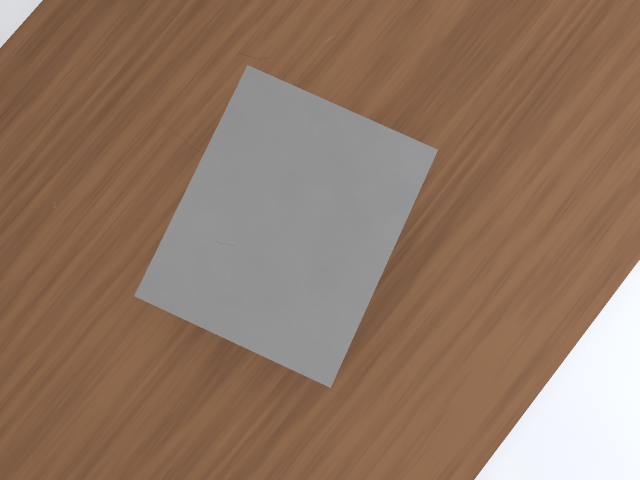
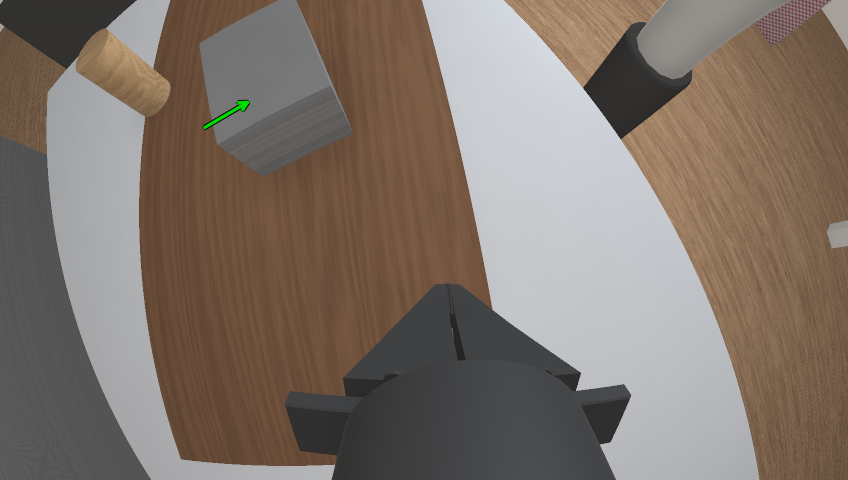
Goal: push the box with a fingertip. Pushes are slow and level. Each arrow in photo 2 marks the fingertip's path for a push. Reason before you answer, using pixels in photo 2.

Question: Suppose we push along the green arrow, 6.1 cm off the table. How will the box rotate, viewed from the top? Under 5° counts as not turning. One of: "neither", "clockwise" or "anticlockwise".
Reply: Center of mass: [274, 85]
Path: [204, 127] to [247, 102]
Looking along the push, its line passes 1.9 cm right of the center of mass.
Pushing on the right turns it counterclockwise.
Answer: anticlockwise
